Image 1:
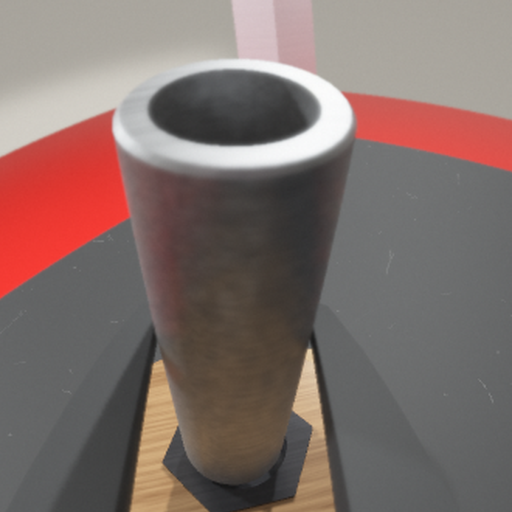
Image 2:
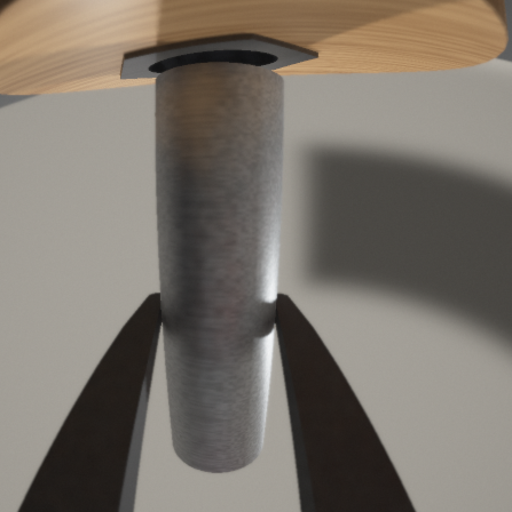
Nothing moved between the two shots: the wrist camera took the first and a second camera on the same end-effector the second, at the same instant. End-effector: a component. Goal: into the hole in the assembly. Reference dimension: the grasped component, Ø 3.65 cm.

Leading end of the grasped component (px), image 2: [219, 81]
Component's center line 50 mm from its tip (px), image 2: [218, 246]
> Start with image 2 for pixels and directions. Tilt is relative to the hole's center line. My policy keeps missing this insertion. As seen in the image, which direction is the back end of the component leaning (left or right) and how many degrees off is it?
Left, 5 degrees
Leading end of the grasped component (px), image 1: [233, 437]
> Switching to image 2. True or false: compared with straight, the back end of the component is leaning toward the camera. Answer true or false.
true
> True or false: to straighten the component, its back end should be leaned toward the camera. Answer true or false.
false
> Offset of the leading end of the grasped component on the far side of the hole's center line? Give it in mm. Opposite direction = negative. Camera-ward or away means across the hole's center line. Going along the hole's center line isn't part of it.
0.1
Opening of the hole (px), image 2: [213, 62]
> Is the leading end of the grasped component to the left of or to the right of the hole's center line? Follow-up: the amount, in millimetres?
Right, 1.4 mm
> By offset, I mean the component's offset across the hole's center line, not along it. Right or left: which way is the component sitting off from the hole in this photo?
right
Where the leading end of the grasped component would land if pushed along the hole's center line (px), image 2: [217, 62]
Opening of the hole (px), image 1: [238, 445]
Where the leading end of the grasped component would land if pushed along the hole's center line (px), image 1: [234, 444]
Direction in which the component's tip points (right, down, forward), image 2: [0.00, -0.91, -0.41]
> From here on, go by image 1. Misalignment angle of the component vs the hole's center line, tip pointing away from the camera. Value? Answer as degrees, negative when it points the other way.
9
